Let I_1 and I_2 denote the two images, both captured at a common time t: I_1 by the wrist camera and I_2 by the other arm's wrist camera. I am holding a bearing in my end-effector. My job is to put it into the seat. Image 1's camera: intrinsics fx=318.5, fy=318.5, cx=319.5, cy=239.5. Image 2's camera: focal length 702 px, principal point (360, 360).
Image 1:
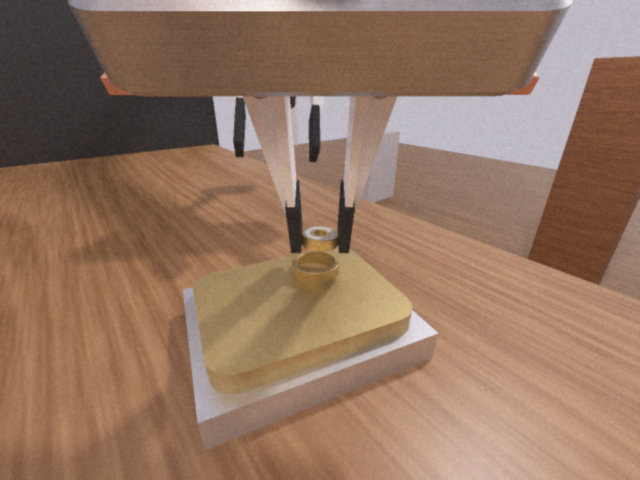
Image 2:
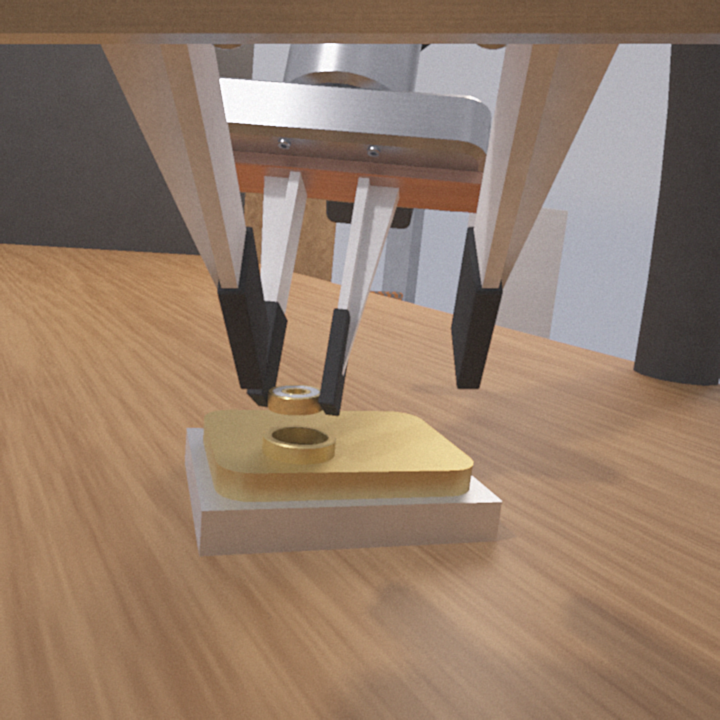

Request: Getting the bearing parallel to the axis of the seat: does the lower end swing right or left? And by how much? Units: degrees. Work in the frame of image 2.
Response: 3° left
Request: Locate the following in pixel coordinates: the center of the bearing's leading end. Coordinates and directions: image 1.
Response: (319, 243)
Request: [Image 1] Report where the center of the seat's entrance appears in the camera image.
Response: (315, 260)
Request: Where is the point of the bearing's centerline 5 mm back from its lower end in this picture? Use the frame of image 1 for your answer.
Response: (320, 235)
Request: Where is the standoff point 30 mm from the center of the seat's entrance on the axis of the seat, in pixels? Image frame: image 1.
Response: (315, 210)
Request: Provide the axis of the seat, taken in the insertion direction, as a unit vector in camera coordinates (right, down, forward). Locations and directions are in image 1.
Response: [0.00, 0.90, 0.44]
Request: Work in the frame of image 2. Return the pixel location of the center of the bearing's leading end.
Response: (295, 407)
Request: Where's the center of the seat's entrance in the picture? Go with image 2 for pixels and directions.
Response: (299, 435)
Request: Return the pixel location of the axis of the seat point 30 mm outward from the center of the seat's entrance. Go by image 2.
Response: (306, 356)
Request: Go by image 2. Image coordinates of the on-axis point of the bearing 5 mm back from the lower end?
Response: (296, 394)
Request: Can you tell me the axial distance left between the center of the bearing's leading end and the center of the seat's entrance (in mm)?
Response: 10.6
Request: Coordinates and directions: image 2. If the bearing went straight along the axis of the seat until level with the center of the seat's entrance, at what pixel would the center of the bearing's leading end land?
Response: (293, 435)
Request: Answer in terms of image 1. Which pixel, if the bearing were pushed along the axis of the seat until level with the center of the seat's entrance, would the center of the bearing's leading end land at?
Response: (319, 259)
